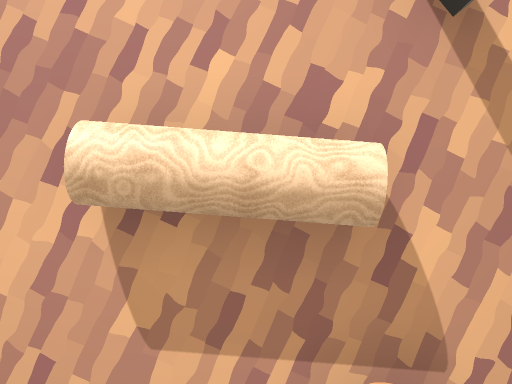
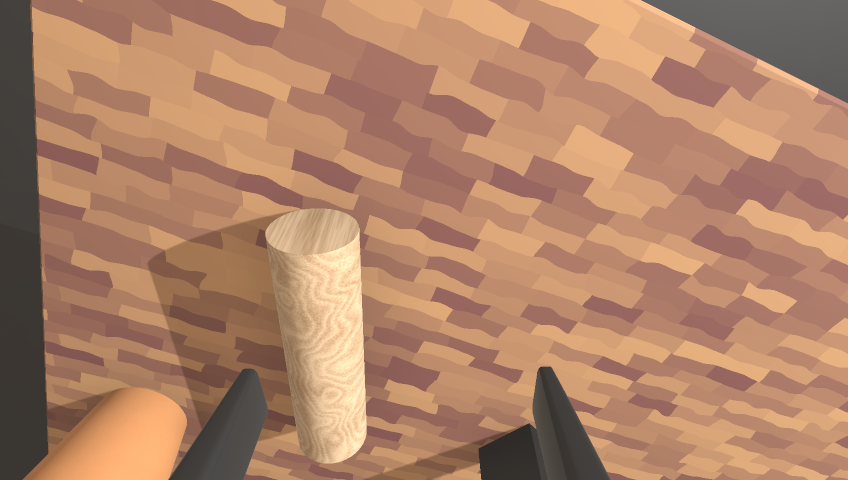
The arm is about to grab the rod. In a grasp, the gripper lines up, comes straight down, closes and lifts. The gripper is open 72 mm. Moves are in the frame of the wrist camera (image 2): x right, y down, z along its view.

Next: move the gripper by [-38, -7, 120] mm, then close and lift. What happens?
It's held firmly, and lifts cleanly.

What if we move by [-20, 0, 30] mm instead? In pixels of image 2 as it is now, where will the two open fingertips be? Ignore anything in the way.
[234, 360] and [451, 358]

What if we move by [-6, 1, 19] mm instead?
[263, 374] and [498, 372]

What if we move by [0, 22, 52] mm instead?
[310, 403] and [501, 402]
